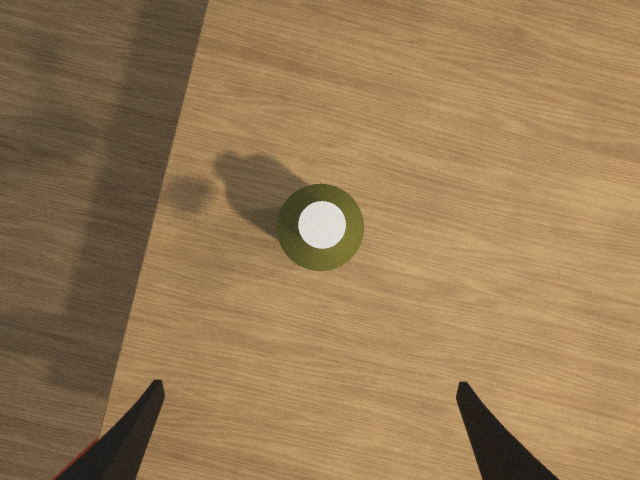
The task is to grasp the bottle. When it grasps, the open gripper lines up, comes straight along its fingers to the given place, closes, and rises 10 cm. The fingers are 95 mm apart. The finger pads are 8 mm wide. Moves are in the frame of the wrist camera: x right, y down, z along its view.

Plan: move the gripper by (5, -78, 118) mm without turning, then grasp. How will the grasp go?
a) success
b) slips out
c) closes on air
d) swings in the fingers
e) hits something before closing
b

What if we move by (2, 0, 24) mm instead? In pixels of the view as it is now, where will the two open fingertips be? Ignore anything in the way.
(192, 363) and (440, 365)

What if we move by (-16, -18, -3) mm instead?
(108, 332) and (410, 335)

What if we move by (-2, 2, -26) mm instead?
(115, 432) and (484, 434)
